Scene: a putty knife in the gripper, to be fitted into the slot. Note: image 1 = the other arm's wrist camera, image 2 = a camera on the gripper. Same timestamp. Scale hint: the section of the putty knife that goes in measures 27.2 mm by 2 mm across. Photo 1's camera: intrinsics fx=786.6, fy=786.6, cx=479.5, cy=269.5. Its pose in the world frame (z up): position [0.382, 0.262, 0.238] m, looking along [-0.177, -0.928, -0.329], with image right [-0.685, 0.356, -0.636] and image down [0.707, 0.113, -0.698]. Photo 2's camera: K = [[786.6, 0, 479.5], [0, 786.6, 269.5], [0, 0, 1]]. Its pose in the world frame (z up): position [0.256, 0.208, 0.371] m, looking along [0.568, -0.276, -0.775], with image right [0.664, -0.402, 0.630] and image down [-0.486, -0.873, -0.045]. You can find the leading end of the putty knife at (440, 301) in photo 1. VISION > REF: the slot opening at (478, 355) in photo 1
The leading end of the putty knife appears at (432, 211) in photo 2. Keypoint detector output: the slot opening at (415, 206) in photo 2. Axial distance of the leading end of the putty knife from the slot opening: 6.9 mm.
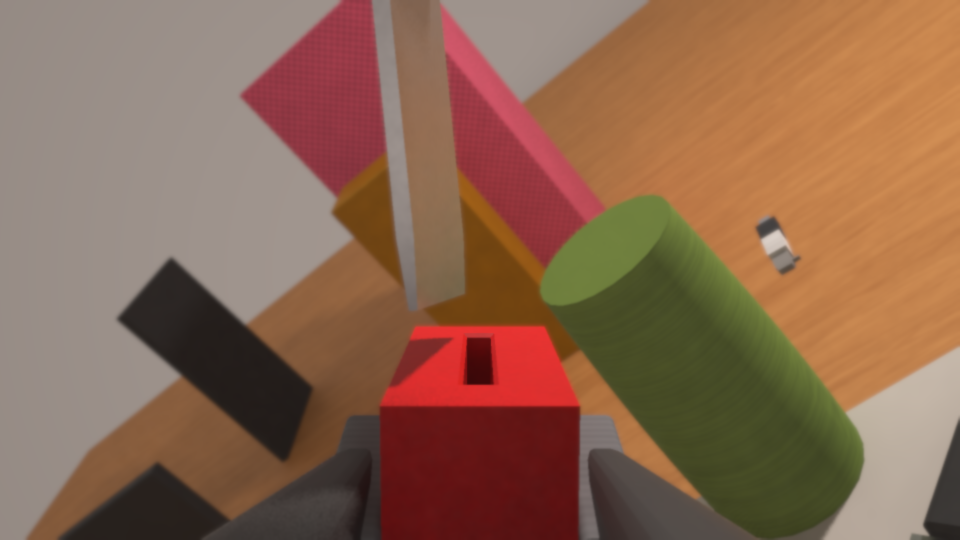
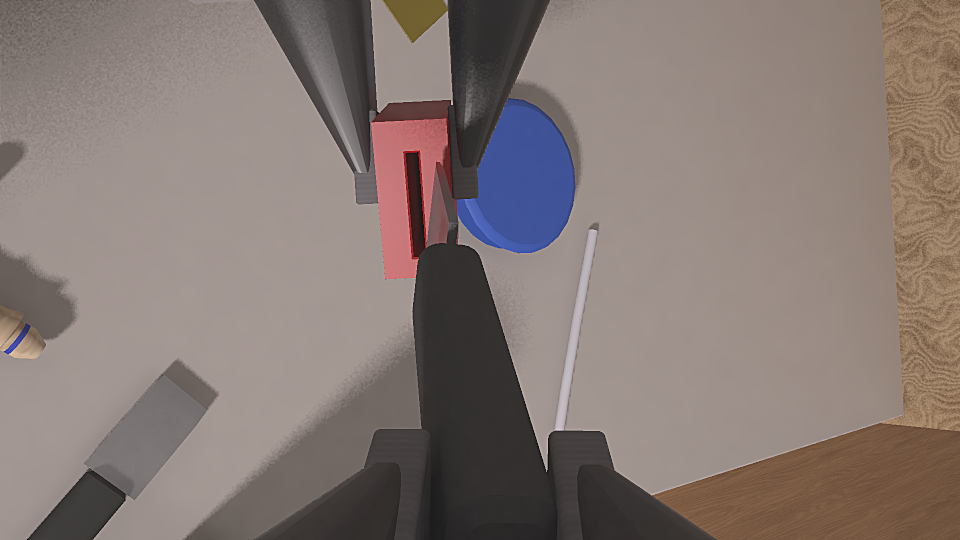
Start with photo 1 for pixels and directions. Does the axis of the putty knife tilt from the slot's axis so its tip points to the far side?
no
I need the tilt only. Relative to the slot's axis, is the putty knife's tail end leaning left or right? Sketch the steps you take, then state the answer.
Tip at (440, 301)
30 mm back along its center line: (416, 60)
If it were straight, that would be at (439, 55)
The difference has a component of 23.6 px left
At about 8.18 px/mm, that's 23.6 / 8.18 = 2.9 mm
Its tail end leans asin(2.9 / 30) = 6° that way, so its tip points right
Final answer: left
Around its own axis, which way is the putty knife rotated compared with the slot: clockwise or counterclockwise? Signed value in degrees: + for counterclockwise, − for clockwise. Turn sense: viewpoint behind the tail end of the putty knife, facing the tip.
-10
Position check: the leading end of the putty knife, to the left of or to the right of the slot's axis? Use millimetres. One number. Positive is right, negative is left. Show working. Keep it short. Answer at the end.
Tip at (440, 301), slot at (478, 355)
Gap along the axis ≈ 6.9 mm
Pushed straight in, it lands at (441, 355)
Its miss has a component of 37.6 px left
Scale that way ≈ 7.95 px/mm
Offset = 37.6 / 7.95 = 4.7 mm
Final answer: -4.7
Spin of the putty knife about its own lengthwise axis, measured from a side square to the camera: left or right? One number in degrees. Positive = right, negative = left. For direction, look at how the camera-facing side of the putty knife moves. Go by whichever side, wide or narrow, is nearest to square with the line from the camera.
-13
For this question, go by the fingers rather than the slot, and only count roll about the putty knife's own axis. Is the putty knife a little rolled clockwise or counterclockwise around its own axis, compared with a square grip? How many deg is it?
clockwise, 7°
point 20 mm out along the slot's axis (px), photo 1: (478, 195)
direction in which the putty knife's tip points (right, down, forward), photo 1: [0.10, 0.99, 0.02]
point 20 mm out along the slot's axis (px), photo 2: (410, 225)
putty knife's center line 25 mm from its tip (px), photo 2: (438, 245)
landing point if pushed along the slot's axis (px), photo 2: (433, 205)
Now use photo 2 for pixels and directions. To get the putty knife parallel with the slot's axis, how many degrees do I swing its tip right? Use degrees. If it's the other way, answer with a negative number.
6
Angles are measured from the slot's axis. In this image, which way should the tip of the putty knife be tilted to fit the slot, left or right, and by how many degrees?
Right, 6 degrees
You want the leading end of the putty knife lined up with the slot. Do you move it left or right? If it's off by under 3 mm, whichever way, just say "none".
left
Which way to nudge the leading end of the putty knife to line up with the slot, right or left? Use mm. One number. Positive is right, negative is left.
-4.7
